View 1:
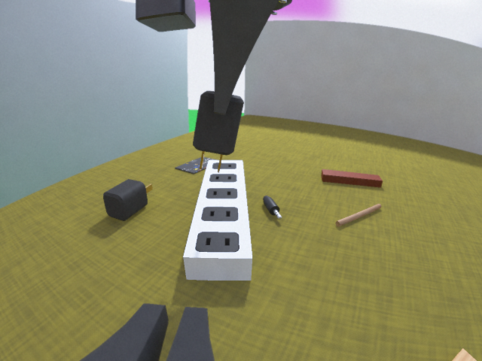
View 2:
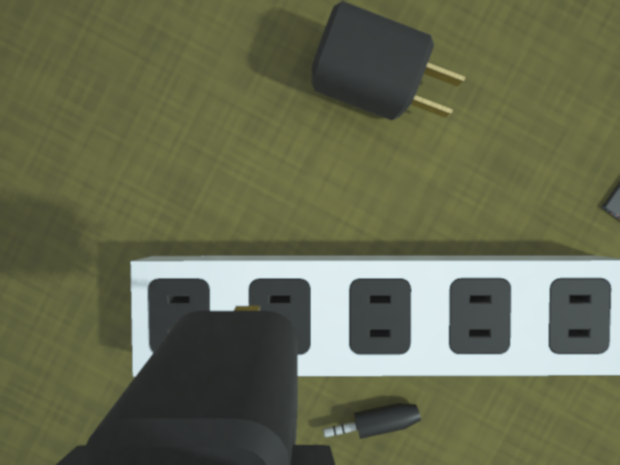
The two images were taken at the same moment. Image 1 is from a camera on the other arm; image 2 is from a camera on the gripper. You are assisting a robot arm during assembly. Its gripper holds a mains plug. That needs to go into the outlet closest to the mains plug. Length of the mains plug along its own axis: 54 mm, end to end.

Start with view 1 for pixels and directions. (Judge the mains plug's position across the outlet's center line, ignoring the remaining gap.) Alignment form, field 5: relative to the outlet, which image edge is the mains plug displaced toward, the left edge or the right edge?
Left edge

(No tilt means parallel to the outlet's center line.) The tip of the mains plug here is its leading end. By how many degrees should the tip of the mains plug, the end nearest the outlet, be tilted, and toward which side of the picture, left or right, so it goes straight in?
11° to the right

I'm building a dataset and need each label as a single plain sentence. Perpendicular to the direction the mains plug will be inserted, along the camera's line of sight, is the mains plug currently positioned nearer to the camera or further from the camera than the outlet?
It is positioned nearer to the camera.

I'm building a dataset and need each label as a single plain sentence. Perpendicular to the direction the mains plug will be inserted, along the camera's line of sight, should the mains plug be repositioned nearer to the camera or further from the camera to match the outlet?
It should be repositioned further from the camera.
